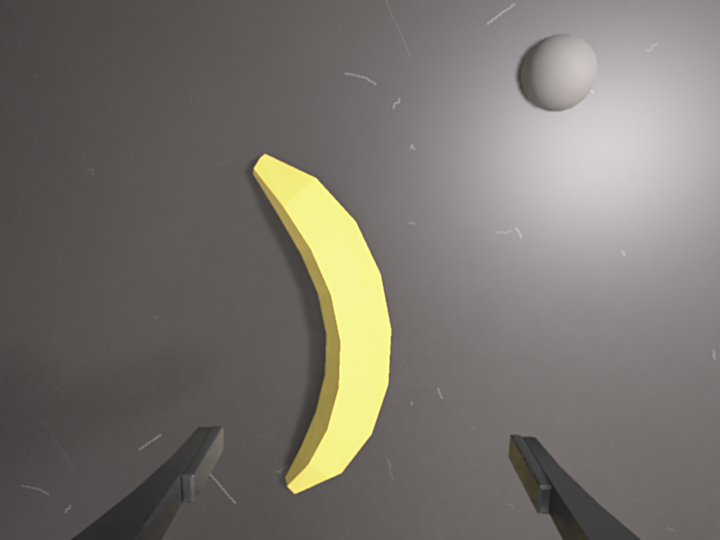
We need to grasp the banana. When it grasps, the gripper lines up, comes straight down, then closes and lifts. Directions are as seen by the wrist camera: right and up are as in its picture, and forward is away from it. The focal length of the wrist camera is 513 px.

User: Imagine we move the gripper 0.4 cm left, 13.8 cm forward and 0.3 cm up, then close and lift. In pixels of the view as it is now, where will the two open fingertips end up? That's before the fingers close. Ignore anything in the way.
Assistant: (291, 338) and (419, 342)

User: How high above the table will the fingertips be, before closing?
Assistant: 3.3 cm

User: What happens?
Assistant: The fingers miss it, and close on air.

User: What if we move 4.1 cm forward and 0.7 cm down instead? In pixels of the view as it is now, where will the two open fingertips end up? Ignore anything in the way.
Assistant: (260, 415) and (469, 421)

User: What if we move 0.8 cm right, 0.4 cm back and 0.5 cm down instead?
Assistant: (256, 463) and (551, 472)

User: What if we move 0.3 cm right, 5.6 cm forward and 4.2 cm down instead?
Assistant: (278, 508) and (468, 514)
